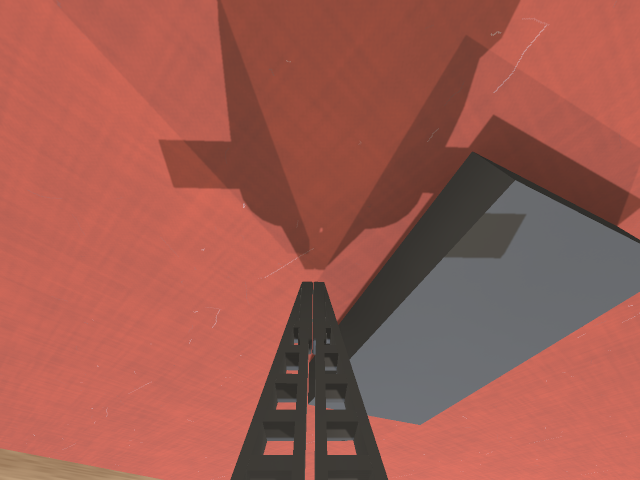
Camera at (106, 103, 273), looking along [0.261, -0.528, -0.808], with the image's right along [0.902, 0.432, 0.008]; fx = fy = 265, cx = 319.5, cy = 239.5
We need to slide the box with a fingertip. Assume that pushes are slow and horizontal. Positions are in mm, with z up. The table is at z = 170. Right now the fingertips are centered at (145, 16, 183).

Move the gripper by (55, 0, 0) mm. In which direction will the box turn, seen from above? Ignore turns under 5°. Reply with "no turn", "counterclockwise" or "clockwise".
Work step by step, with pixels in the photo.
The push goes from (313, 288) to (405, 318).
In the photo, it goes mostly right.
The center of mass is at (438, 329).
The push's line passes through the center of mass.
Pushing right, through the center of mass, slides it with almost no turn.
Answer: no turn
